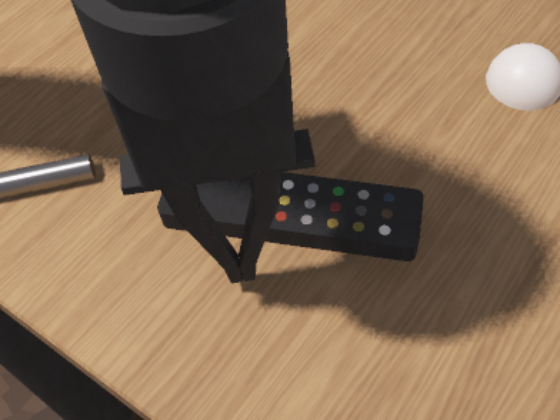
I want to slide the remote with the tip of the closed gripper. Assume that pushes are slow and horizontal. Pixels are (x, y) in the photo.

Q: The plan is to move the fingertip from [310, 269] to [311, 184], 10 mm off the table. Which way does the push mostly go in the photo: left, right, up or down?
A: up

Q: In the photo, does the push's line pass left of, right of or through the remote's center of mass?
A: Right of it

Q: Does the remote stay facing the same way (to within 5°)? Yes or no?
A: No
